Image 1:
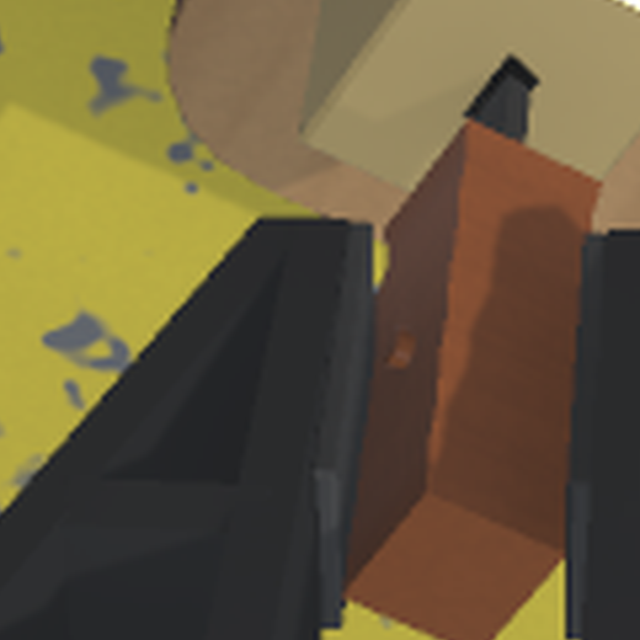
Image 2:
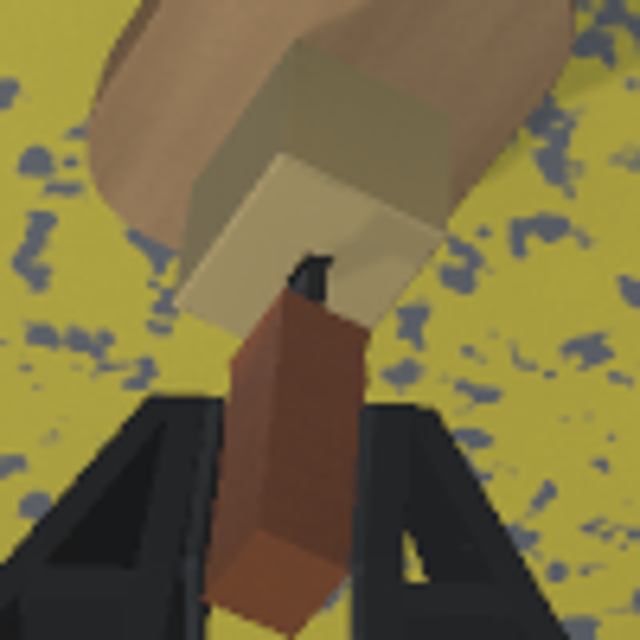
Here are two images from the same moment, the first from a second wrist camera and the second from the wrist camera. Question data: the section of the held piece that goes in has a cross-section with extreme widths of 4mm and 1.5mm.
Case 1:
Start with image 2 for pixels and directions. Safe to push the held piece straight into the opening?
Yes. It's lined up and straight, so guide it straight in.

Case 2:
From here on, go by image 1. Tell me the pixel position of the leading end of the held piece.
[503, 101]

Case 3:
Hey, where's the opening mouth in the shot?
[504, 93]

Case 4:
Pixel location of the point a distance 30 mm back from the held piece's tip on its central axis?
[454, 560]

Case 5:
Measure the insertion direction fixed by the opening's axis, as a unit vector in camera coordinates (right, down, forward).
[0.04, -0.54, 0.84]

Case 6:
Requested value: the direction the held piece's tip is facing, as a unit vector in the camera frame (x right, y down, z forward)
[0.05, -0.55, 0.84]

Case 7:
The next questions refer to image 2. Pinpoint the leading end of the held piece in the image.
[306, 279]

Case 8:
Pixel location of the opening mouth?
[307, 274]

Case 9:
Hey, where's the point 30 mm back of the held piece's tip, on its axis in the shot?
[277, 575]

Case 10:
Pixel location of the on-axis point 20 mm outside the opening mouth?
[287, 460]

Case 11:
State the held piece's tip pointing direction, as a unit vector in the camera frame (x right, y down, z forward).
[0.04, -0.55, 0.84]

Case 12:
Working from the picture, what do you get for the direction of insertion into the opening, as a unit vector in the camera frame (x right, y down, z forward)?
[0.05, -0.55, 0.83]

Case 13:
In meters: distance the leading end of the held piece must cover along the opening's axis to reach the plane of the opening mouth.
0.001 m

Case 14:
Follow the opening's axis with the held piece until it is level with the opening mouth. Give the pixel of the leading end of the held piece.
[307, 274]

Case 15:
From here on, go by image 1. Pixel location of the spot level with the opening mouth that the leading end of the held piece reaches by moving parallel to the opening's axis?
[504, 93]
